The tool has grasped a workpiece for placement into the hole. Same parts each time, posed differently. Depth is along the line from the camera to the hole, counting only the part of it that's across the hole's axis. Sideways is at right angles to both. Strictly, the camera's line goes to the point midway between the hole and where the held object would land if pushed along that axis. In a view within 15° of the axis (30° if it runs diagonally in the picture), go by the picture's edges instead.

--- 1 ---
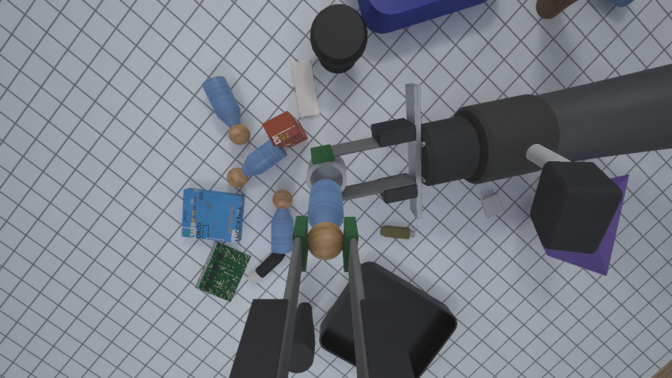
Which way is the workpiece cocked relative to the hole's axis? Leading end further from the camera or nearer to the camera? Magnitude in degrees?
0°

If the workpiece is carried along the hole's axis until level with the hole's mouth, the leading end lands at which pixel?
x=326, y=179

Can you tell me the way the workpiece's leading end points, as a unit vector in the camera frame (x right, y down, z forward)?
[-0.03, -0.47, 0.88]

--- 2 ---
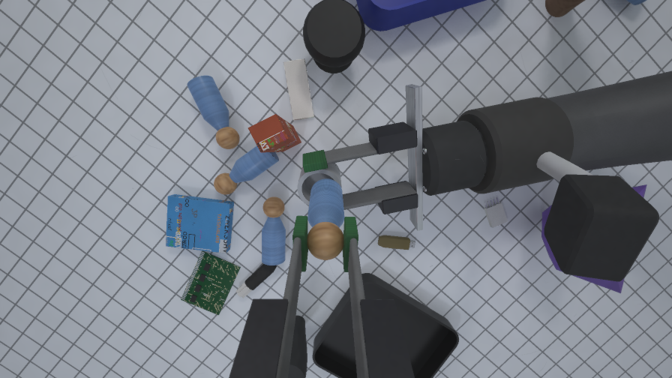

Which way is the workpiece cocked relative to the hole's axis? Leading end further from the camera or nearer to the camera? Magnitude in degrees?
0°

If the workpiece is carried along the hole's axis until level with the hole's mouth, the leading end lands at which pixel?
x=326, y=189

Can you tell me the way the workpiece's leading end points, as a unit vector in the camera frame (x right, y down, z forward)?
[-0.02, -0.47, 0.88]

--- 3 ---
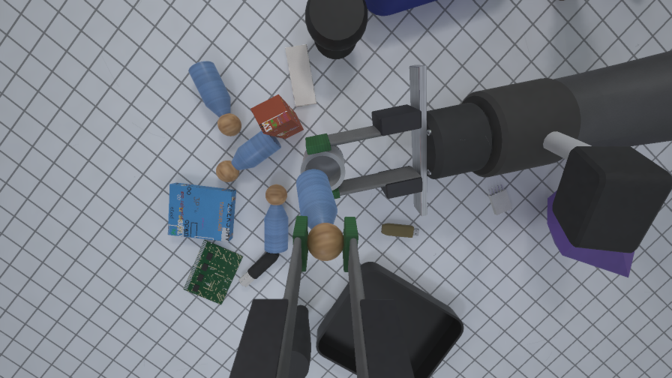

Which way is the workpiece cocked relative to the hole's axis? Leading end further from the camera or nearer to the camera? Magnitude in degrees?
10° nearer

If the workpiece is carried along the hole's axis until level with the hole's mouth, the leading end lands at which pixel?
x=313, y=176

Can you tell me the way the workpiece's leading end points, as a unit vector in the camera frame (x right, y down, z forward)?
[-0.20, -0.62, 0.76]

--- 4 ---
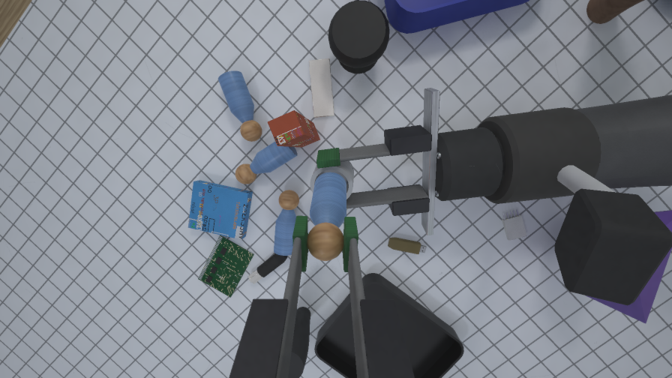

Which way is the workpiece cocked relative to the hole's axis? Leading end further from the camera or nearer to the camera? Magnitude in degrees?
6° nearer

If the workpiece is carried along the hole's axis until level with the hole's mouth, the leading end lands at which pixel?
x=332, y=178

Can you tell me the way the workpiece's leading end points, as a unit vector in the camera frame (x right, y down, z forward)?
[0.03, -0.57, 0.82]

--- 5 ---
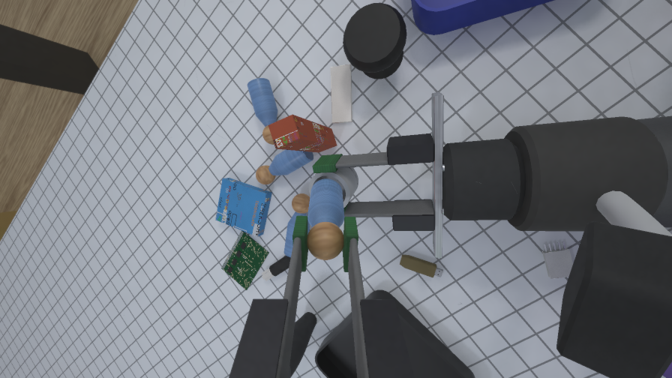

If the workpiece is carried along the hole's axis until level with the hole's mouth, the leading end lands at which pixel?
x=328, y=189

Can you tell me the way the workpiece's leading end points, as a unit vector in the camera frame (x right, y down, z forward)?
[-0.02, -0.47, 0.88]

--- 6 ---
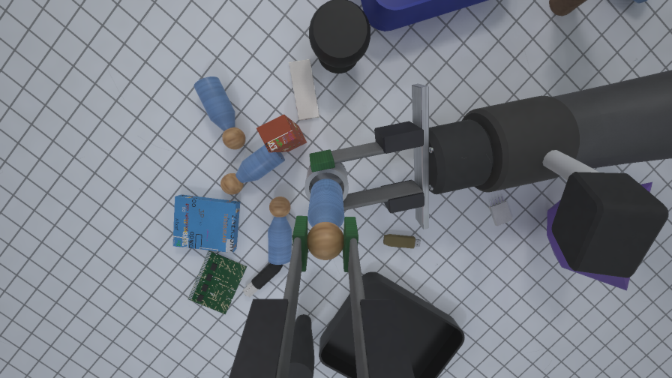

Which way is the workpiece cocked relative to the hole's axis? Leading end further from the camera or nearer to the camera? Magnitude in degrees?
0°

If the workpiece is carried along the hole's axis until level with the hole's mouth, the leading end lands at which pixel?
x=326, y=188

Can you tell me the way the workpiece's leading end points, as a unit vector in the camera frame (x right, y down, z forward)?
[-0.02, -0.47, 0.88]
